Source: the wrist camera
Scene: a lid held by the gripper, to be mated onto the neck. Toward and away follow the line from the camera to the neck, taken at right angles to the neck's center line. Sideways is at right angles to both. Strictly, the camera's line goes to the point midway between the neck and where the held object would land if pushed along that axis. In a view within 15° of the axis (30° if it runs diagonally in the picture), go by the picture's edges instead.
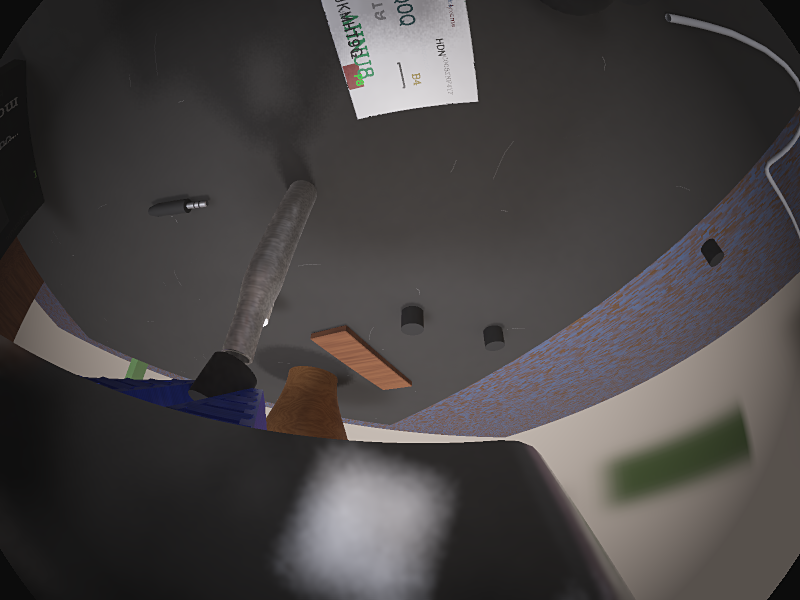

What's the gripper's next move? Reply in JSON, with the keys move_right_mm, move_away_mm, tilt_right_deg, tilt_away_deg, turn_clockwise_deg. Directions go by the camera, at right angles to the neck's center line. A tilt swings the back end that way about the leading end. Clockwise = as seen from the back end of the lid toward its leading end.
{"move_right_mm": -0.5, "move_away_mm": 0.5, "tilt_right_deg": 16, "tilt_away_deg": 6, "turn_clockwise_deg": 0}
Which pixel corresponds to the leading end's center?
(235, 369)
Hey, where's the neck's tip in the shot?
(236, 357)
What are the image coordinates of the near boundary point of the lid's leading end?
(239, 358)
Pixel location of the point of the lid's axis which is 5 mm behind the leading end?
(226, 382)
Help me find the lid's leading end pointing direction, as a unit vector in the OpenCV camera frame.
[0.19, -0.63, 0.75]
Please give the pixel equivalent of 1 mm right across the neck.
3.3
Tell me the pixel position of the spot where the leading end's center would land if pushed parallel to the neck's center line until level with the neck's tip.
(238, 357)
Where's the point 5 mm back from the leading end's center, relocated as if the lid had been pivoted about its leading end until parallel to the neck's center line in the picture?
(230, 385)
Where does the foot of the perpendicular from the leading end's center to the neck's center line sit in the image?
(233, 369)
